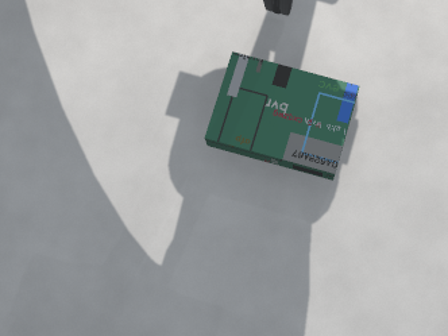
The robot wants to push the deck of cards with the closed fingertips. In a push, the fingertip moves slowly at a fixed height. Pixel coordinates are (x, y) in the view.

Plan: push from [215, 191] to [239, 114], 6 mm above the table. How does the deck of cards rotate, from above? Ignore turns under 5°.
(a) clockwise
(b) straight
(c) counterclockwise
a
